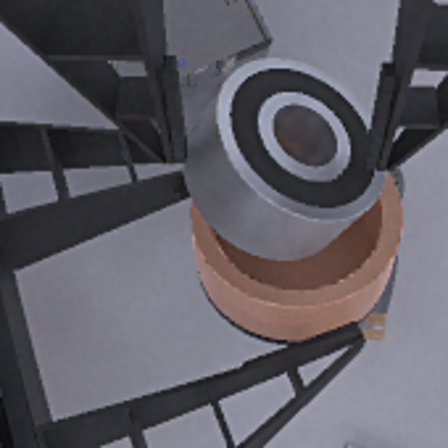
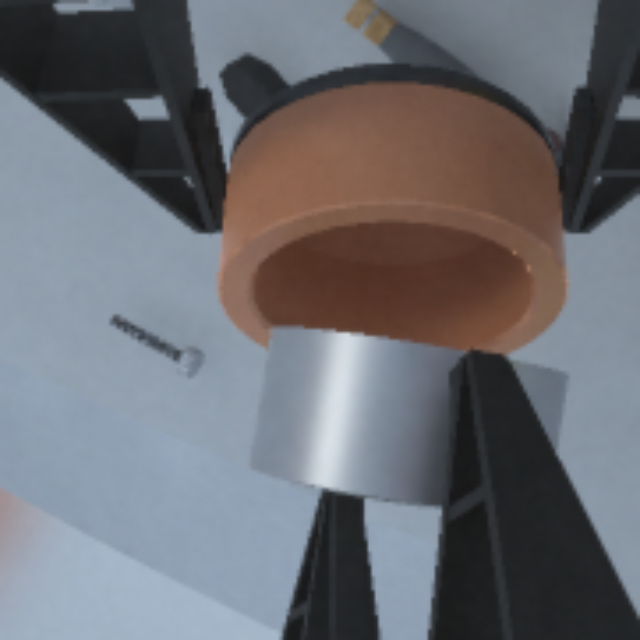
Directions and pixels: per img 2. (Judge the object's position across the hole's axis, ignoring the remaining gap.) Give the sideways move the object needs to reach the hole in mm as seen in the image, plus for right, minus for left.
-4 mm
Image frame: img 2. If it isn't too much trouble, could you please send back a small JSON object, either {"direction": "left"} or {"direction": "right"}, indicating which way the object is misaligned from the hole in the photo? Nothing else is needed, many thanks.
{"direction": "right"}
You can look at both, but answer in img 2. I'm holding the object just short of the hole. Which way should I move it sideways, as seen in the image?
Left.
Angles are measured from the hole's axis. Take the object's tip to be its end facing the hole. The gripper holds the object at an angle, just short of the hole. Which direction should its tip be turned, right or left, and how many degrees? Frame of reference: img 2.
Left, 10 degrees
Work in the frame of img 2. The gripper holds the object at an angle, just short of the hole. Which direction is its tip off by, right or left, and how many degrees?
Right, 10 degrees
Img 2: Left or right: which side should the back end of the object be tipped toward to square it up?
Right
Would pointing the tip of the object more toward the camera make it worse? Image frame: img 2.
Yes
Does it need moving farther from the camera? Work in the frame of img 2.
Yes.
